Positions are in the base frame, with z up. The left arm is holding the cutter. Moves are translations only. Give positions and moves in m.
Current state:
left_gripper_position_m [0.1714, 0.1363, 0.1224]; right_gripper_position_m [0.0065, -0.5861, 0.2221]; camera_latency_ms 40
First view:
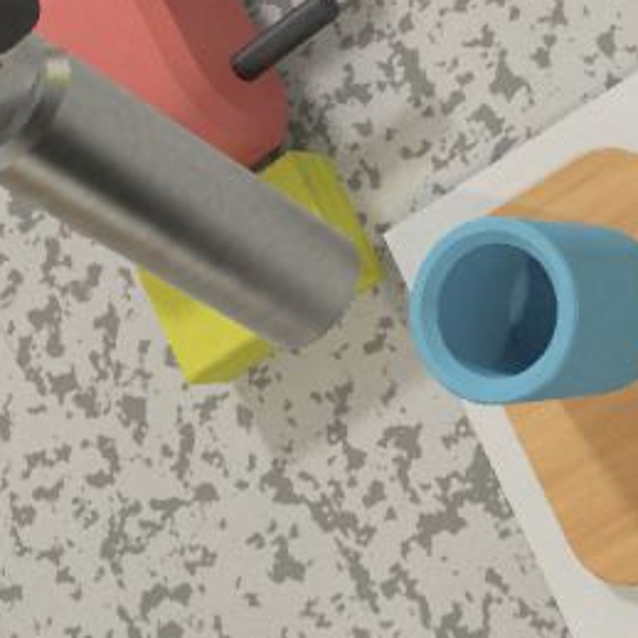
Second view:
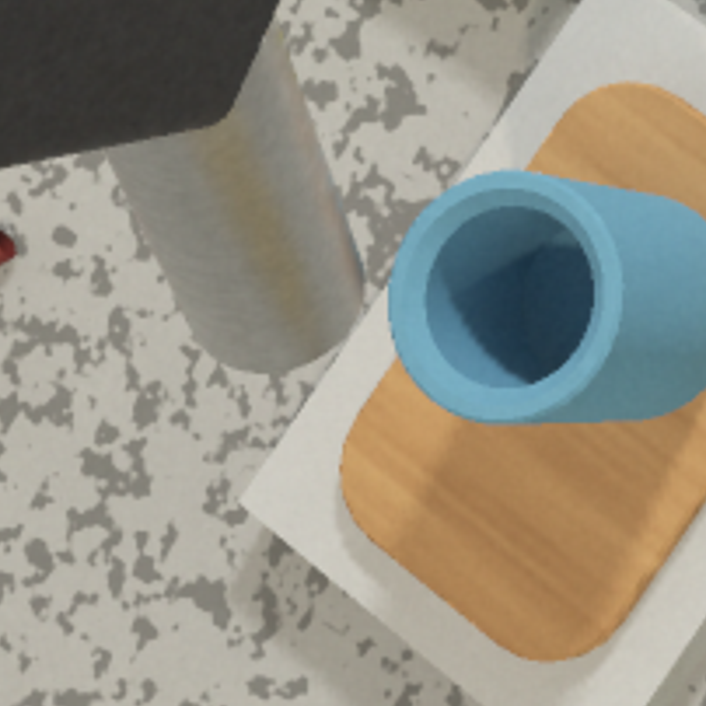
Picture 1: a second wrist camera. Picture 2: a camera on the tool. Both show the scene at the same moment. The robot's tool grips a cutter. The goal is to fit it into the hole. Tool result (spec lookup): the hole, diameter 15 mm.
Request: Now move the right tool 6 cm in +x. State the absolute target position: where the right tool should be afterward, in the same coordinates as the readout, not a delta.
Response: [0.0665, -0.5861, 0.2221]

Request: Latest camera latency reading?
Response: 40 ms
